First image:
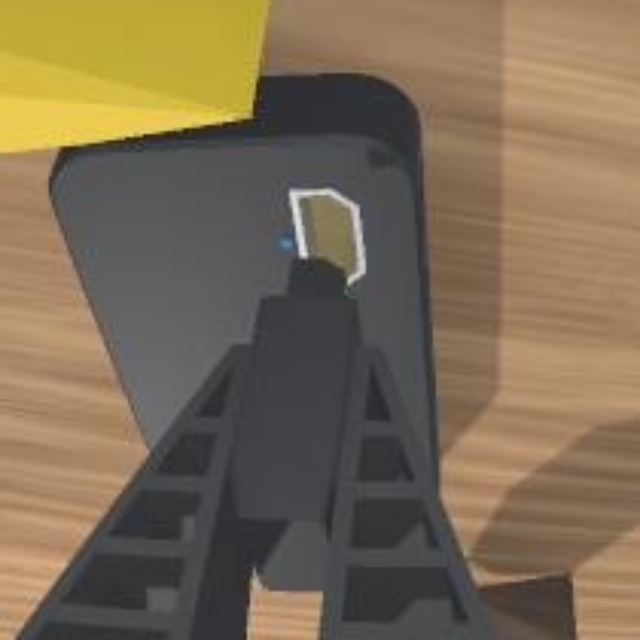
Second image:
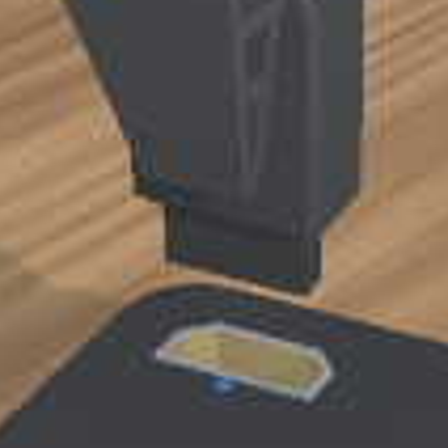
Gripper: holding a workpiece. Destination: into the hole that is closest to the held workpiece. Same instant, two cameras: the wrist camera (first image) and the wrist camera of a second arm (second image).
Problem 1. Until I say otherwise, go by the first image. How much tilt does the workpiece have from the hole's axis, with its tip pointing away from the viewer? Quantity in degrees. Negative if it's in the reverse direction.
-1
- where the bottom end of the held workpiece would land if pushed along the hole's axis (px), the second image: (249, 356)
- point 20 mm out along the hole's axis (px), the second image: (249, 208)
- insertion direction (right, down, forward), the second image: [-0.03, 0.88, 0.48]
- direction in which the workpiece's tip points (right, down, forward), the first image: [0.00, -0.70, 0.72]
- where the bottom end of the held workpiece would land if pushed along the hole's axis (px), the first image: (331, 240)
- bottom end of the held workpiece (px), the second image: (249, 265)
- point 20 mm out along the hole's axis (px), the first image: (320, 341)
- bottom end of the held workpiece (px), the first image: (325, 300)
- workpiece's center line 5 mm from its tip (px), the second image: (248, 228)
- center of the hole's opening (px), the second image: (249, 357)
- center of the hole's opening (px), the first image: (330, 240)
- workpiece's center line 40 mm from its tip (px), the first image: (293, 545)
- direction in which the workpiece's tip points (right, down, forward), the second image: [-0.01, 0.86, 0.51]

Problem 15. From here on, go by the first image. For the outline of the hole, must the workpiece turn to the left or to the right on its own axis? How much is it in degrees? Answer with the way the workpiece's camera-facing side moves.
0°
